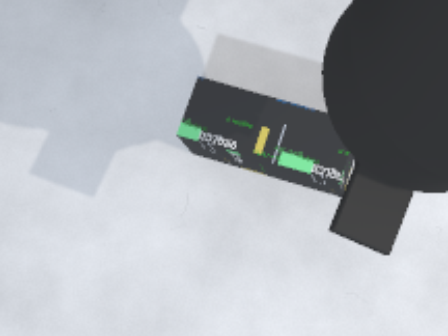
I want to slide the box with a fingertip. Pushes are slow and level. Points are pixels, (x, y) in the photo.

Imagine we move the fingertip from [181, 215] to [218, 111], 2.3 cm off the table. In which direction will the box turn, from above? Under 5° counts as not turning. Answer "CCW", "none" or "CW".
CW
